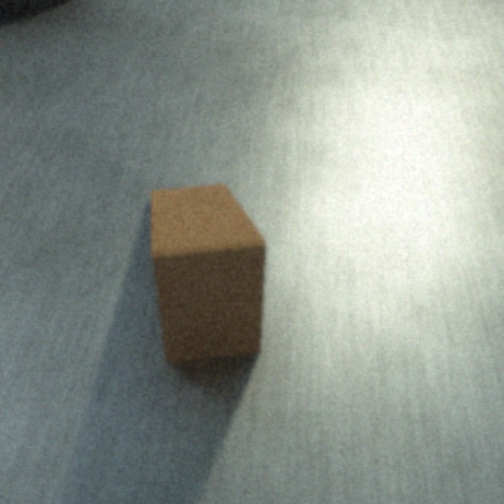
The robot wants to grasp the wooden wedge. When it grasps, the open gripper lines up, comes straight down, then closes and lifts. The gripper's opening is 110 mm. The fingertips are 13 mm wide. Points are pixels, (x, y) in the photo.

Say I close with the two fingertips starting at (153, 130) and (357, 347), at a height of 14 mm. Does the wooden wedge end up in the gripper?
No
